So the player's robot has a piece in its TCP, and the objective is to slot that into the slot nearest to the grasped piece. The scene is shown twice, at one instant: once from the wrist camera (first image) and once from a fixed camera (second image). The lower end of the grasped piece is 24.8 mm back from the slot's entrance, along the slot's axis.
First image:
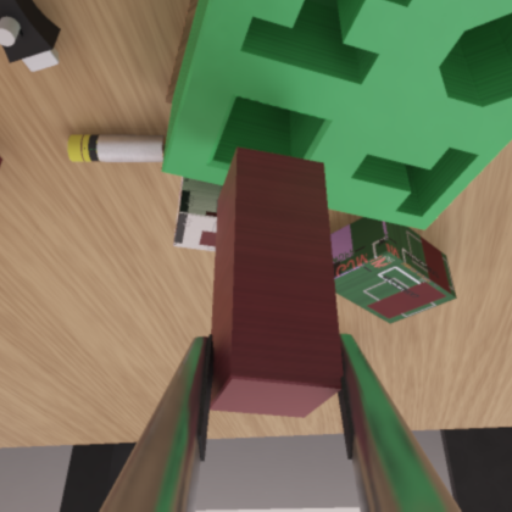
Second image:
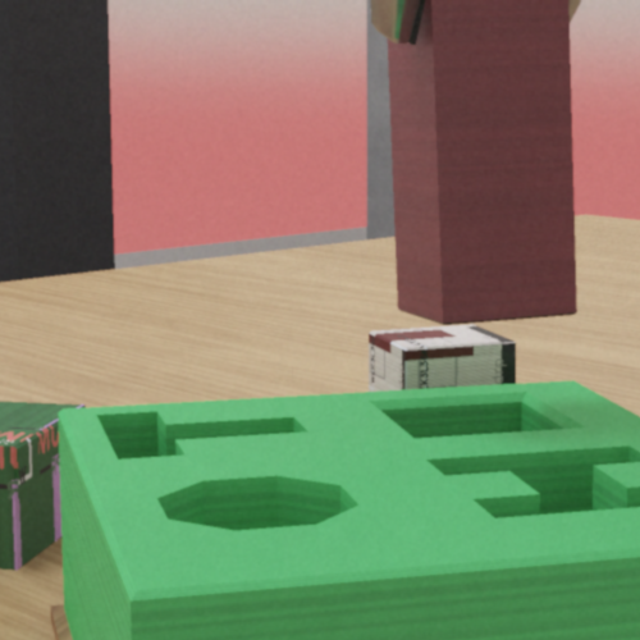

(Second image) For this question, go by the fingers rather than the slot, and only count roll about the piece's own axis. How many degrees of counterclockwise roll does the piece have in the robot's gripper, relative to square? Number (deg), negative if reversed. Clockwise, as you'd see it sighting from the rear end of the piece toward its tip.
-17

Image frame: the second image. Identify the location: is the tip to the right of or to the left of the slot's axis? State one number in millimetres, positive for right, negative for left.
+2

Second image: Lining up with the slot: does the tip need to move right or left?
Left

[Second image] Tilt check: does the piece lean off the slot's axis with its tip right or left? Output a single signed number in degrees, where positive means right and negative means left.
+2

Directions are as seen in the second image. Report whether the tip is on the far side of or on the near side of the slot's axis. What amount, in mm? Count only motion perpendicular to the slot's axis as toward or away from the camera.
Near side, 4 mm

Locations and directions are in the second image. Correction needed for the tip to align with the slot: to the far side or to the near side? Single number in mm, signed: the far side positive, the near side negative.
+4

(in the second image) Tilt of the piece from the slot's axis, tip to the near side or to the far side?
Near side

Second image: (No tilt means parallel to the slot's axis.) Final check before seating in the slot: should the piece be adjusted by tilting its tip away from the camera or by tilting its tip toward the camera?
It should be adjusted by tilting its tip 2° away from the camera.

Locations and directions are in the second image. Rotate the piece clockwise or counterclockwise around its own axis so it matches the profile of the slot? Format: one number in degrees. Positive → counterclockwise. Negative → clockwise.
-3
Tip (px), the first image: (268, 181)
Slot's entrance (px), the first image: (266, 143)
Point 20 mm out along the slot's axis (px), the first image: (266, 180)
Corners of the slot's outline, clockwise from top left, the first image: (236, 99), (326, 122), (292, 181), (211, 163)
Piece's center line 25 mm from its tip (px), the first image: (269, 237)
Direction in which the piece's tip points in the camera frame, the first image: [0.01, -0.83, 0.56]
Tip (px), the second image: (485, 313)
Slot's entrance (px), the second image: (473, 413)
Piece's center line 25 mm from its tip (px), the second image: (481, 204)
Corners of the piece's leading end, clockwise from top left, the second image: (401, 311), (522, 301), (573, 315), (444, 325)
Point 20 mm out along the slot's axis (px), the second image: (474, 330)
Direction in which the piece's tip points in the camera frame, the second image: [0.04, 0.99, 0.13]
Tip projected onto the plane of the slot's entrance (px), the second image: (484, 418)
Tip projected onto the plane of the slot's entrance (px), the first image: (268, 134)

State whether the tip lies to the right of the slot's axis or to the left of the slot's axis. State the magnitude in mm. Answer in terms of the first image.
Right, 1 mm

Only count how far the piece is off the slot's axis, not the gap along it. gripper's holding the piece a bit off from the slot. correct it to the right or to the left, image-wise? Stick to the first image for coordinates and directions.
to the left
